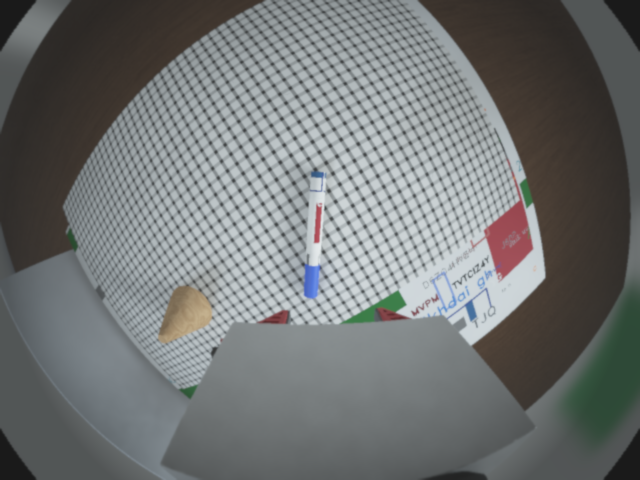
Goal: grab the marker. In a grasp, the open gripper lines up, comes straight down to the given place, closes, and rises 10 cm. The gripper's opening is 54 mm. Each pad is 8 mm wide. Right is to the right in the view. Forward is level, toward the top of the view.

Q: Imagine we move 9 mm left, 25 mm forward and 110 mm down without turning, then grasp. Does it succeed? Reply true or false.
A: false
